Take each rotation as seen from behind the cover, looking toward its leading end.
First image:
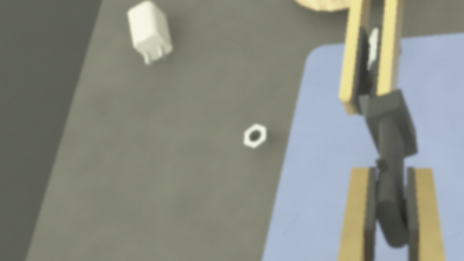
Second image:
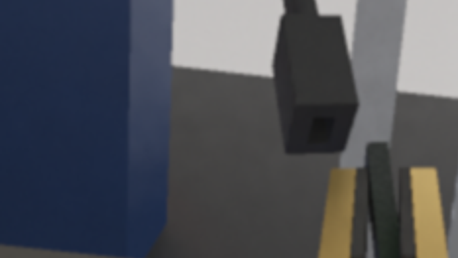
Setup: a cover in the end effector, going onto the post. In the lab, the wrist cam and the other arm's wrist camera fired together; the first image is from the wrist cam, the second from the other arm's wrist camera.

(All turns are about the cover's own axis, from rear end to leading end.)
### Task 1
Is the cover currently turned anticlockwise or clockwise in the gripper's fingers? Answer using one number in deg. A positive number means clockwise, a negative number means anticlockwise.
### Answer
-20
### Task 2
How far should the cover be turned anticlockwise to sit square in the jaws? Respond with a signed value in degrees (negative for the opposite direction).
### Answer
-20
